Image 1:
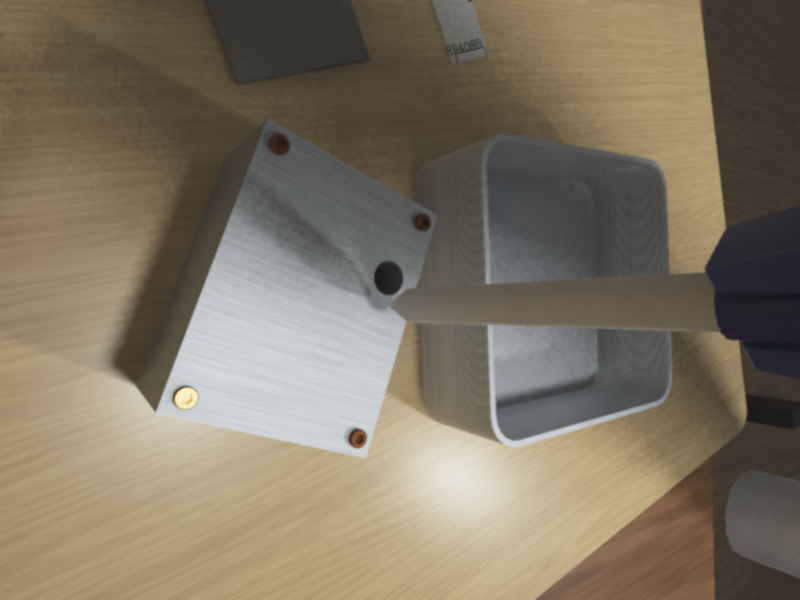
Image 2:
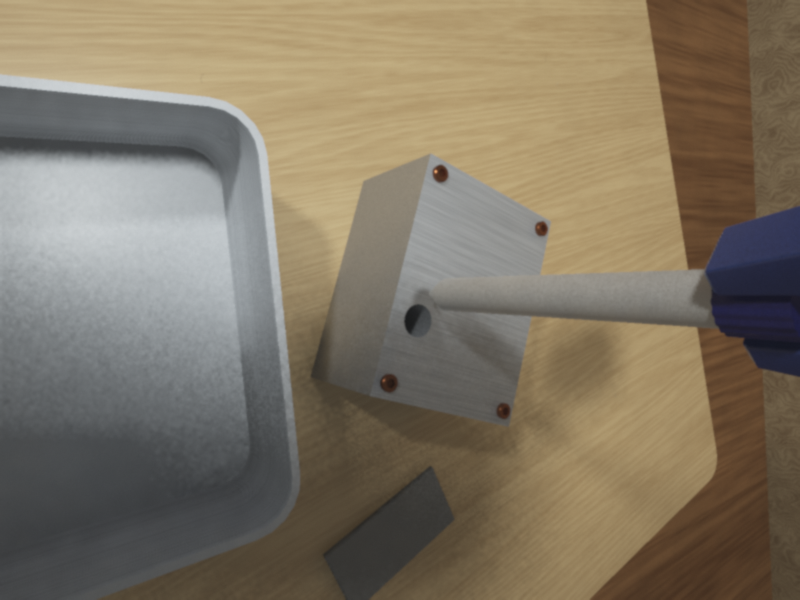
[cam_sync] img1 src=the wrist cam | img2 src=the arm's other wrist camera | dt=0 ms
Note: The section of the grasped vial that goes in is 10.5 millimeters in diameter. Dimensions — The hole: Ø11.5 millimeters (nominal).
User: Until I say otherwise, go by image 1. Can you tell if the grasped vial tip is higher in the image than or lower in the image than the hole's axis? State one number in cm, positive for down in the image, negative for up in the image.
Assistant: 0.89
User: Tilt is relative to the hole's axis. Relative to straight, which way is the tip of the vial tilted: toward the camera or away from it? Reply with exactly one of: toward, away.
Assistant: toward
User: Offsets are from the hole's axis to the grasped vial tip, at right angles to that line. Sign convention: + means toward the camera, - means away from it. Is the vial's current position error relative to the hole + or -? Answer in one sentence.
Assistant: The error is +.
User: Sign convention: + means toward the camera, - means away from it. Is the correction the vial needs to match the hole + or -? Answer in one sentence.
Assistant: The correction is -.
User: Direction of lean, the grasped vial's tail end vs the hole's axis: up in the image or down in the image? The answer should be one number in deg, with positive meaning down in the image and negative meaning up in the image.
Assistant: -1
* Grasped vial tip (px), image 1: (393,305)
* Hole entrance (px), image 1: (388,278)
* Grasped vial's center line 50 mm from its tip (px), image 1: (517,304)
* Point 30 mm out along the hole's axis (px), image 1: (444,274)
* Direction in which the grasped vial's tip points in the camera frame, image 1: [-0.61, 0.01, 0.79]
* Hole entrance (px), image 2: (418,320)
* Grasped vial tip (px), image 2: (432,294)
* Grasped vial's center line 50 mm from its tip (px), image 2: (540,295)
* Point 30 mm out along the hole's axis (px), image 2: (476,324)
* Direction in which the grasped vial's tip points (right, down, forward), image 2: [-0.48, -0.02, 0.88]
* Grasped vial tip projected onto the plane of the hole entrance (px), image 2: (421,294)
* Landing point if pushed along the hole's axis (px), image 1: (383,305)
